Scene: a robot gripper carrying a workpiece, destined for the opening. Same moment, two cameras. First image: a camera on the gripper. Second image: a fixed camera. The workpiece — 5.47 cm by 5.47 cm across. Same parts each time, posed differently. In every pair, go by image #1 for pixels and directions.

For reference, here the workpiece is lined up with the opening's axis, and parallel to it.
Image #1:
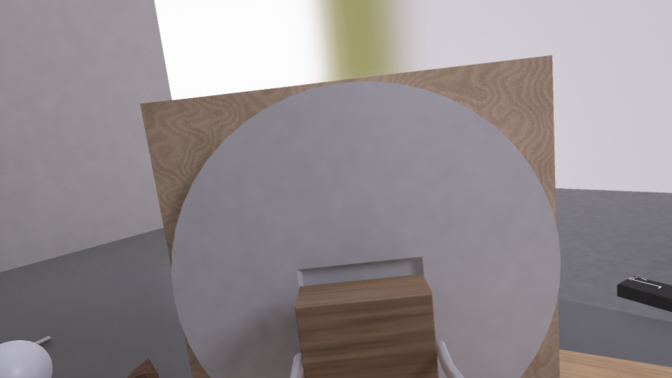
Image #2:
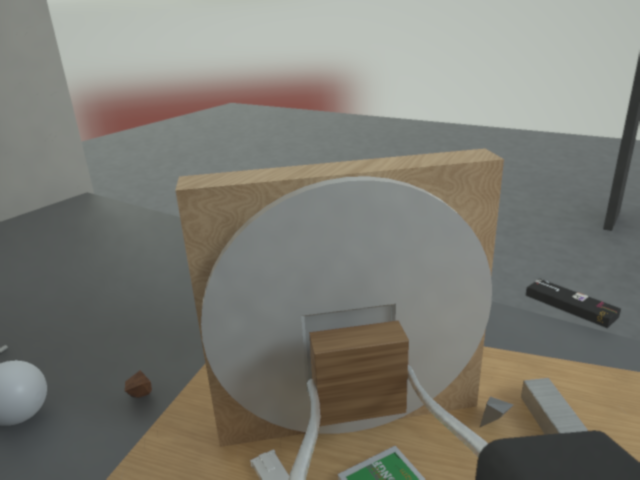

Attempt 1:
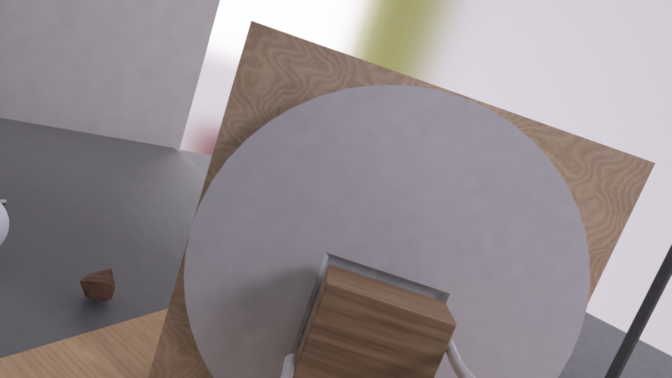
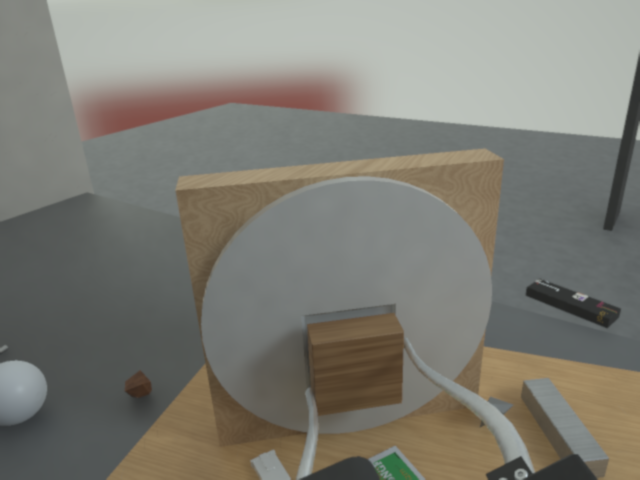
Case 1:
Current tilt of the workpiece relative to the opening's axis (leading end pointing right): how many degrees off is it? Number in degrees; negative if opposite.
0
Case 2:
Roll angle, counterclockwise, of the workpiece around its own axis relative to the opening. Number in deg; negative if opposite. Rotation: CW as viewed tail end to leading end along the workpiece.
0
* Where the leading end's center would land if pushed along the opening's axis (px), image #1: (365, 330)

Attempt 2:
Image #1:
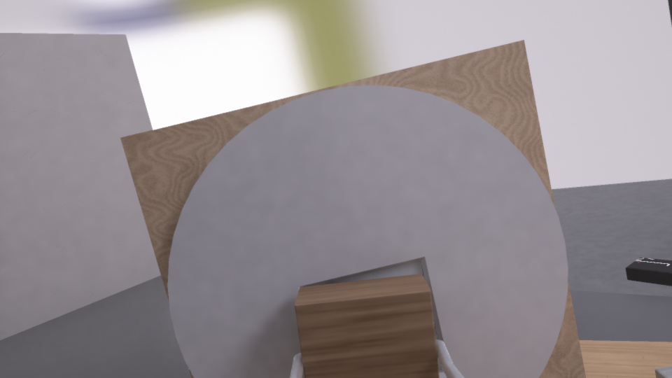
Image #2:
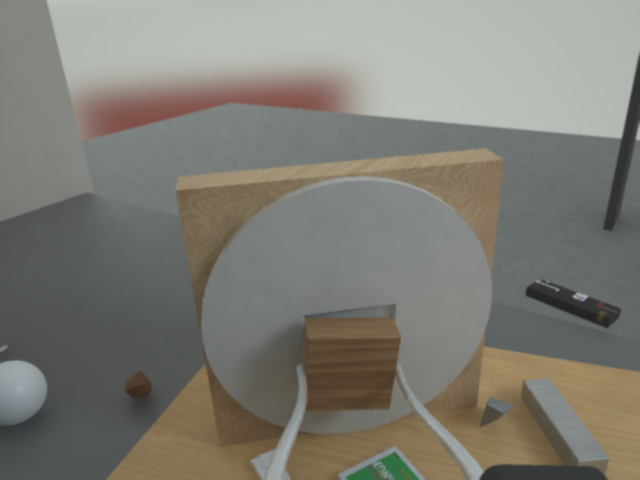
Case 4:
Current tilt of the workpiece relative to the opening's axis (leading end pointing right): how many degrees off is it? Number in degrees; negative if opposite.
+2
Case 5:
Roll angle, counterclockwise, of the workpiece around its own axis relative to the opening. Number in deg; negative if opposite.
-7
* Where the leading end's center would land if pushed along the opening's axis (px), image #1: (366, 332)

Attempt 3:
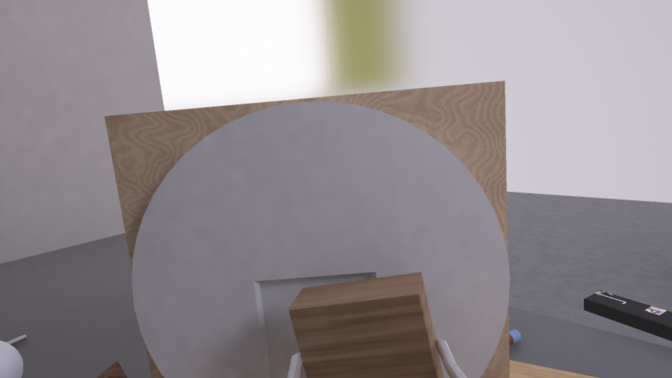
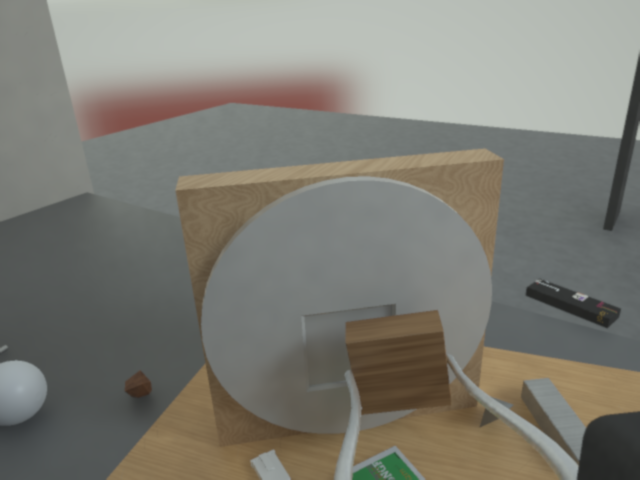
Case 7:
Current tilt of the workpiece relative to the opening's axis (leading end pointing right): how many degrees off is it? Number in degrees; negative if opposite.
+12
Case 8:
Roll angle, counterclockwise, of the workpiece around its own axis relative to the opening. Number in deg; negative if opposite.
+9
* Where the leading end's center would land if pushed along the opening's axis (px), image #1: (370, 317)

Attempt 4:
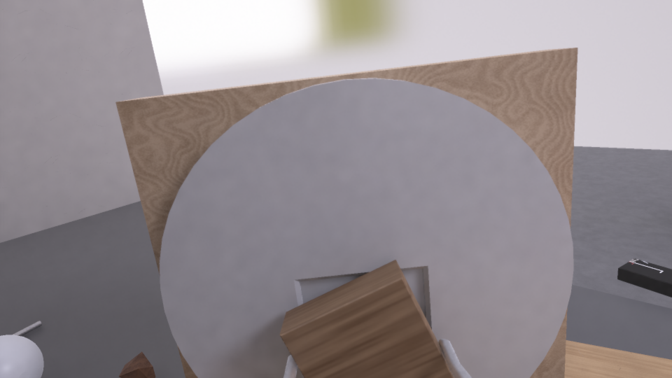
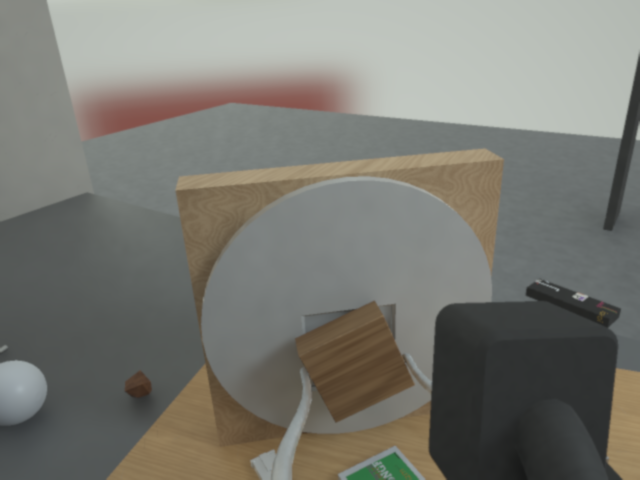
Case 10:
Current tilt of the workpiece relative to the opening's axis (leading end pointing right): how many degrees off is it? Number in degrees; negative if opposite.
0
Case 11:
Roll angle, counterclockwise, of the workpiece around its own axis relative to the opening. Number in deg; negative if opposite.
+21
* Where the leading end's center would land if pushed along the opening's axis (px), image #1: (366, 330)

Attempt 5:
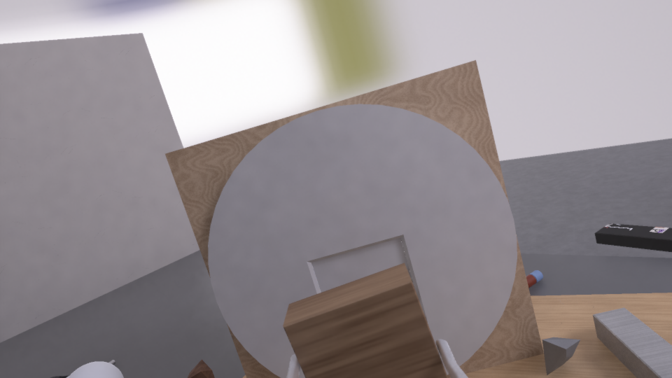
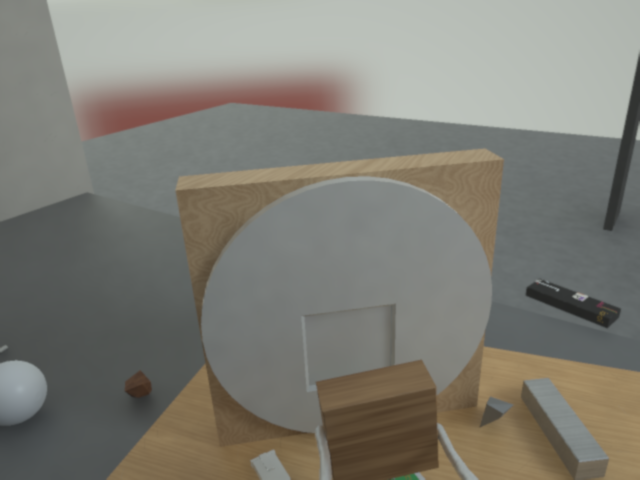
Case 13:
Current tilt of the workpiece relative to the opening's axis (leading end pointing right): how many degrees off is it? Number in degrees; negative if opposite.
0
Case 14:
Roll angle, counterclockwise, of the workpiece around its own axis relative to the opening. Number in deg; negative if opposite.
+5
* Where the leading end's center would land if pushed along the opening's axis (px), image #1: (361, 280)
